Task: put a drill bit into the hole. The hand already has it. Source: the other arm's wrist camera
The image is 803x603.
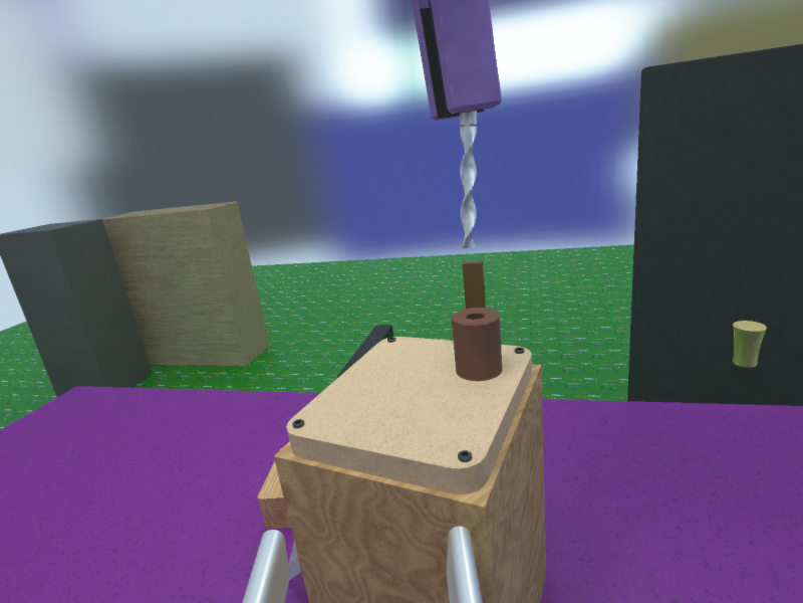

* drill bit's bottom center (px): (468, 247)
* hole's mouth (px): (475, 315)
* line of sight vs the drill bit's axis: 85°
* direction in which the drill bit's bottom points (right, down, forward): [0.03, 0.98, 0.19]
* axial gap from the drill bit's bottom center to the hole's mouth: 0.027 m
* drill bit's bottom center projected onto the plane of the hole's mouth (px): (473, 316)
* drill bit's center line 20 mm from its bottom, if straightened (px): (464, 192)
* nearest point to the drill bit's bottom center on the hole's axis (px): (470, 247)
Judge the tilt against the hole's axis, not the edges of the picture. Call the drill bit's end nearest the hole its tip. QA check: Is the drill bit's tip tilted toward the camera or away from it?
The tip is tilted 8° toward the camera.
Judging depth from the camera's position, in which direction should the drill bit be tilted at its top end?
Toward the camera's position
